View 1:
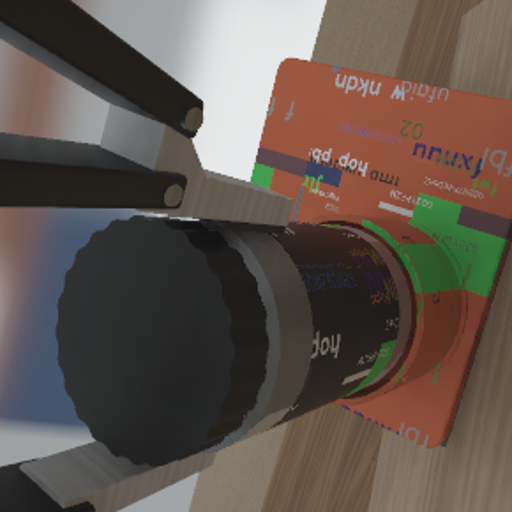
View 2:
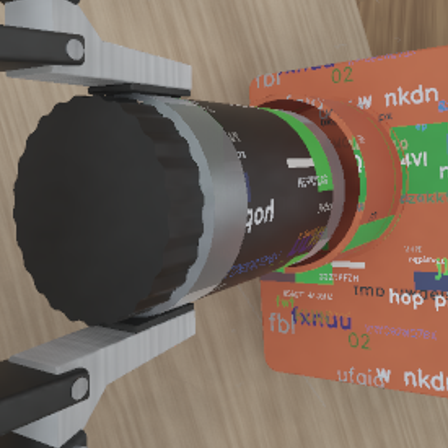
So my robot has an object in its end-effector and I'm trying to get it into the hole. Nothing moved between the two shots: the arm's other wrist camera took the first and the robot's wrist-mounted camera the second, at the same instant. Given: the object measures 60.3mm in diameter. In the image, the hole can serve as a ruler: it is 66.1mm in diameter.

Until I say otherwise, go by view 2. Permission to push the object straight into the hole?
Yes. It's lined up and straight, so slide it straight in.
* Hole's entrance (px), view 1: (334, 309)
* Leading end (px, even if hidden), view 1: (337, 308)
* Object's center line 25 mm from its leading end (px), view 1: (299, 314)
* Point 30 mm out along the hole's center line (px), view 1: (287, 317)
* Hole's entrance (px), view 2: (282, 182)
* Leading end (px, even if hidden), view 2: (277, 186)
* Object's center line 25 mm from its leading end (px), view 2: (240, 191)
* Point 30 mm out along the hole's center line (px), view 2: (237, 187)
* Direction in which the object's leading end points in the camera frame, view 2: [0.50, 0.01, 0.87]
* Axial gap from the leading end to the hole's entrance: 1.1 mm
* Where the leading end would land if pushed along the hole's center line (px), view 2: (278, 186)
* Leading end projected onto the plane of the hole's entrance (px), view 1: (339, 308)
